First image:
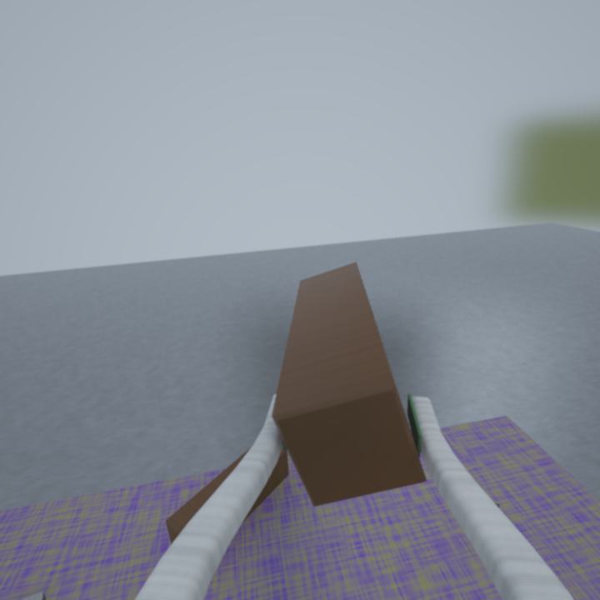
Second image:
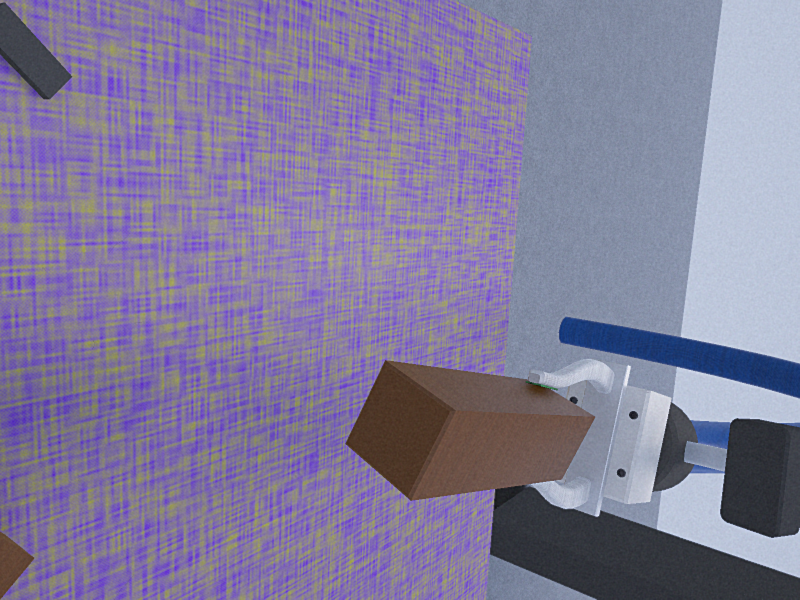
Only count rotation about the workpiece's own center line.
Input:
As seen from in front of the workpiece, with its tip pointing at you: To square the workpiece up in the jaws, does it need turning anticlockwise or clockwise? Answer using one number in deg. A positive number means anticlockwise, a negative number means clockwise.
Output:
17
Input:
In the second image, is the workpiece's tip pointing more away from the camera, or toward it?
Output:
Toward
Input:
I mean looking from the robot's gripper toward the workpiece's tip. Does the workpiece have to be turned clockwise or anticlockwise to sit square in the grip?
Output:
Clockwise
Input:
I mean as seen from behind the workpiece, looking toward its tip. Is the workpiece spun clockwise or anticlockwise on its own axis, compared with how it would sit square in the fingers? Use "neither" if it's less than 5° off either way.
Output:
Anticlockwise
